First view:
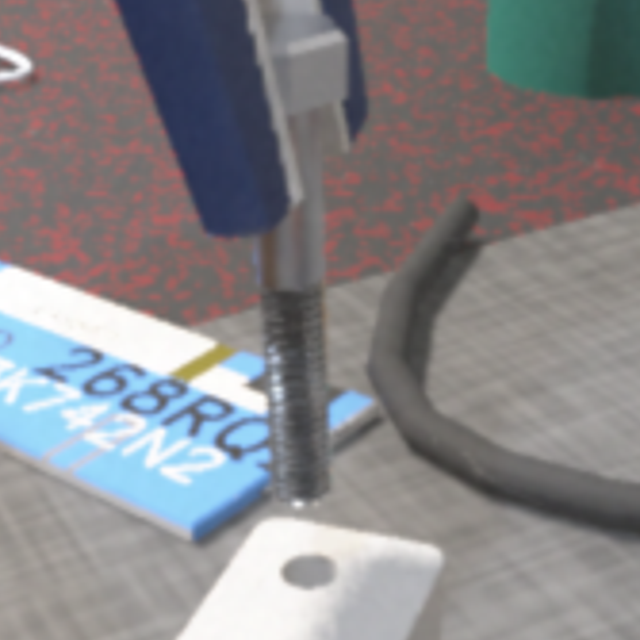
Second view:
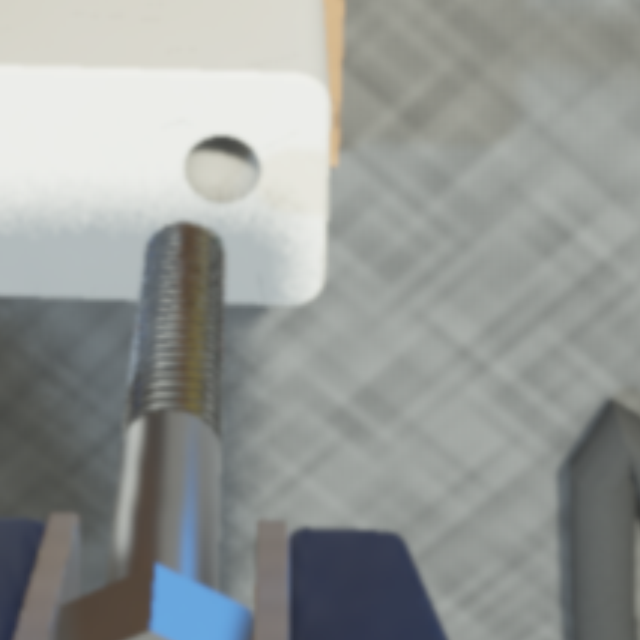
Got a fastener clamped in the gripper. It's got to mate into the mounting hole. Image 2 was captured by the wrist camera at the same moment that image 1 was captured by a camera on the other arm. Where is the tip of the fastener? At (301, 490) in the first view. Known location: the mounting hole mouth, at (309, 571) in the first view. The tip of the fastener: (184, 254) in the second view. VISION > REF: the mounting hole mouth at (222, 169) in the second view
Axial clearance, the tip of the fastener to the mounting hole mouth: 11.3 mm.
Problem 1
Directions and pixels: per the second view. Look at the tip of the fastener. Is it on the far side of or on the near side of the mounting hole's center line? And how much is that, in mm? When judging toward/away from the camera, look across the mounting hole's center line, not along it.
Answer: Far side, 0.7 mm
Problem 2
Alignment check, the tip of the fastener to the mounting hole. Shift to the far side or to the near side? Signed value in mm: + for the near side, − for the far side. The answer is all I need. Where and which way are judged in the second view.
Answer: 0.7
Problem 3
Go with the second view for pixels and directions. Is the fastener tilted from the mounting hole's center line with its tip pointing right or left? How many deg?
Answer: Left, 1 degree
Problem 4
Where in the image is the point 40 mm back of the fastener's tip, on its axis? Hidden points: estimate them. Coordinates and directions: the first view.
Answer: (278, 28)
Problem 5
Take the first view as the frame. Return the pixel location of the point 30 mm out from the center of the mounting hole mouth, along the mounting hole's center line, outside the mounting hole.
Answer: (297, 291)
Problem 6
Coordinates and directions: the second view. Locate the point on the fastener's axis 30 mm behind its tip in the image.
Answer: (162, 569)
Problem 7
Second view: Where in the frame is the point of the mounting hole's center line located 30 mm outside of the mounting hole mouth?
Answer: (202, 425)
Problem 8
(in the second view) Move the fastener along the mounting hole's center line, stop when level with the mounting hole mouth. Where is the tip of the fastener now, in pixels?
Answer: (193, 174)
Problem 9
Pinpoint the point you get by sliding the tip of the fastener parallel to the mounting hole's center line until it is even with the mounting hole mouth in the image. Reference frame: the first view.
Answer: (306, 584)
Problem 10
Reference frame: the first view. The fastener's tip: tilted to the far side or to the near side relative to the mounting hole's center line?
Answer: Near side
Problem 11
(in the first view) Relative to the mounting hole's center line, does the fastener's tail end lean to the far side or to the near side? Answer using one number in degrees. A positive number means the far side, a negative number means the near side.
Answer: 2
